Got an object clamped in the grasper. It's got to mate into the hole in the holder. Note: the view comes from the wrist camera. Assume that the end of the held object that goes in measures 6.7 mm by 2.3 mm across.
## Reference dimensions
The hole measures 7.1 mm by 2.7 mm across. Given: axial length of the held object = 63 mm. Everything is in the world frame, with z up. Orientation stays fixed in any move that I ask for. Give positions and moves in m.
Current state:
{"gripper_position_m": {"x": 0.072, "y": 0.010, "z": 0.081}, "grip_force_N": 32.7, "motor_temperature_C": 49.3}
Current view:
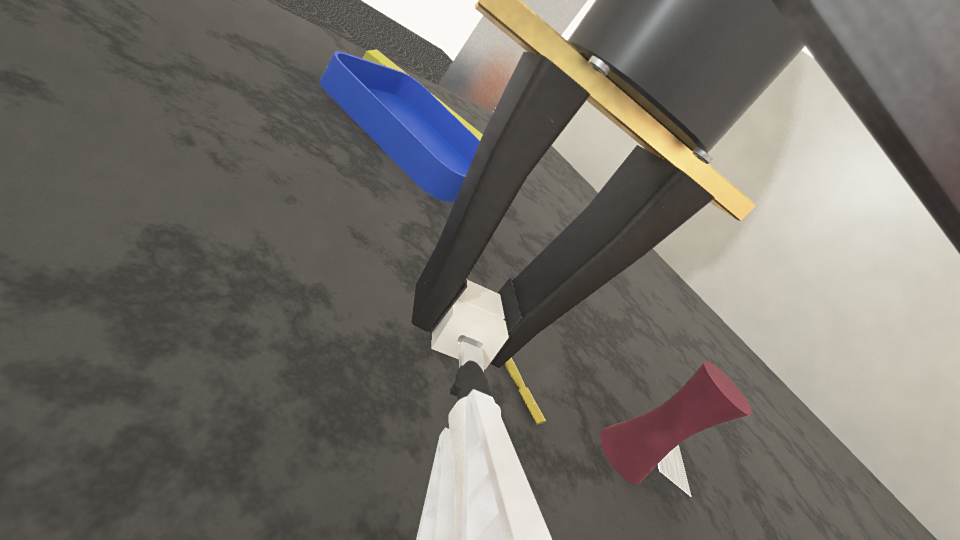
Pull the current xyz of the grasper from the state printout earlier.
{"x": 0.072, "y": 0.010, "z": 0.081}
